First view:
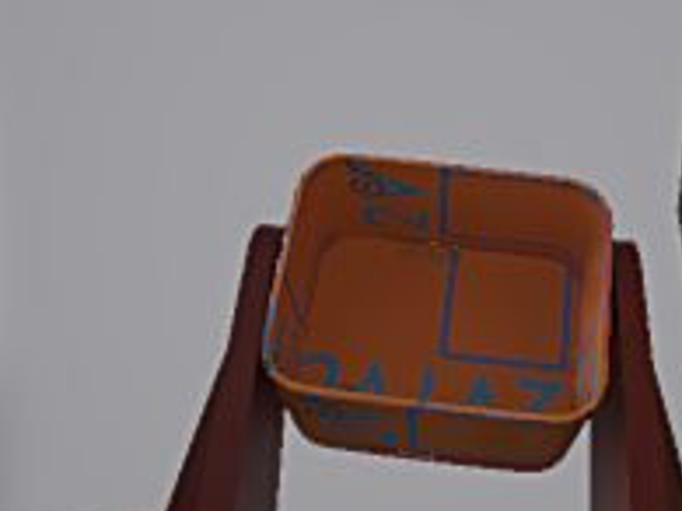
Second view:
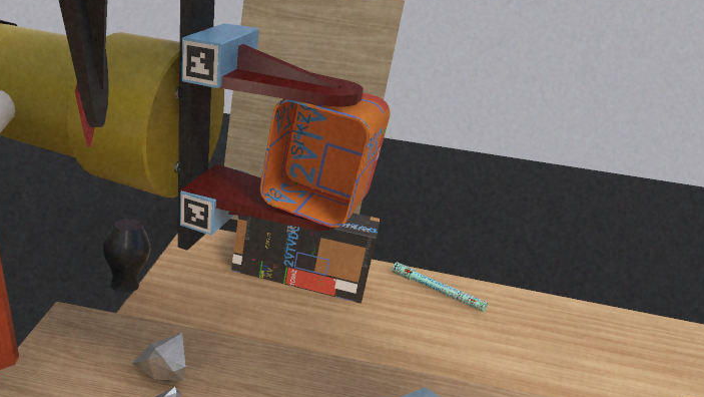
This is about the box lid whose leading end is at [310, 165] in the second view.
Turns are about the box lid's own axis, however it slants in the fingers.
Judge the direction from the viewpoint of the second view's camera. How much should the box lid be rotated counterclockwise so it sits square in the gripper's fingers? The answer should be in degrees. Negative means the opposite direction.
4.8
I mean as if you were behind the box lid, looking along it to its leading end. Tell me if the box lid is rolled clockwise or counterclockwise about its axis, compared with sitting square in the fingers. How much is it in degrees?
Counterclockwise, 4.8 degrees
